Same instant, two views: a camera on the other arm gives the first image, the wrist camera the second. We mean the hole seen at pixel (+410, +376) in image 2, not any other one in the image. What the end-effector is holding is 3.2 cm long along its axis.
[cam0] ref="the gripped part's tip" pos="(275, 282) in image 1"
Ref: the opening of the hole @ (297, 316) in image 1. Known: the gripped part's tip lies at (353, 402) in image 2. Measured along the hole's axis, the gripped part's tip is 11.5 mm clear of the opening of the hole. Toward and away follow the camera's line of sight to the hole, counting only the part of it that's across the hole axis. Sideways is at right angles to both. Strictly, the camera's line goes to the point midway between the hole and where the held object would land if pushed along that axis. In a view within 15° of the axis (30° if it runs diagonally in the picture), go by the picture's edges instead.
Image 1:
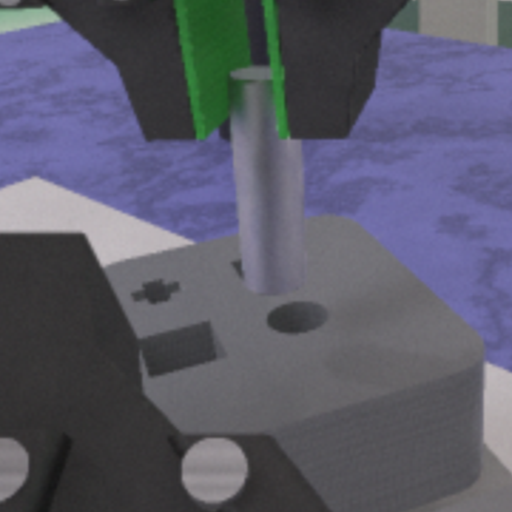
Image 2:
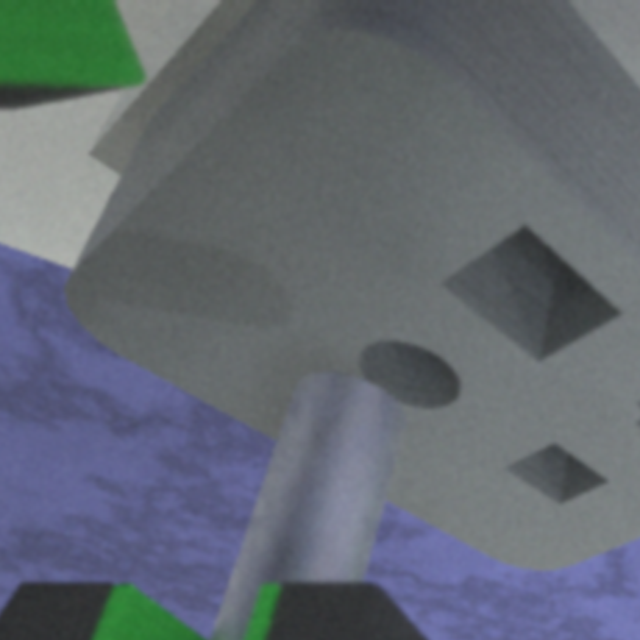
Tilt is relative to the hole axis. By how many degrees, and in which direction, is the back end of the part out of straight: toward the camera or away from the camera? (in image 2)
4°, away from the camera

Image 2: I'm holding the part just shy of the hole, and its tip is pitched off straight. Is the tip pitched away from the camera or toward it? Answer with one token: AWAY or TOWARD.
TOWARD

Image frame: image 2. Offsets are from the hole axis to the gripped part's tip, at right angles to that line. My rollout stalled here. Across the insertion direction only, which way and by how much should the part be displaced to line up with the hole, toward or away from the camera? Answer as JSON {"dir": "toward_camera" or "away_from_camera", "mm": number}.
{"dir": "away_from_camera", "mm": 7.4}

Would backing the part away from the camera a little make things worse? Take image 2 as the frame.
No
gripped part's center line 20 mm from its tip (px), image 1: (267, 158)
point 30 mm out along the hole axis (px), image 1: (278, 149)
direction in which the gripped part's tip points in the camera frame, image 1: [0.03, 0.89, 0.45]
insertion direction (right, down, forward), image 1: [0.09, 0.87, 0.49]
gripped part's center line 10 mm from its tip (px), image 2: (327, 487)
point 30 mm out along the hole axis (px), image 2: (348, 608)
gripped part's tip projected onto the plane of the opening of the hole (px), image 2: (378, 317)
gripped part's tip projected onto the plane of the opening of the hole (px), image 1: (283, 344)

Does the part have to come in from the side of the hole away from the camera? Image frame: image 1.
No
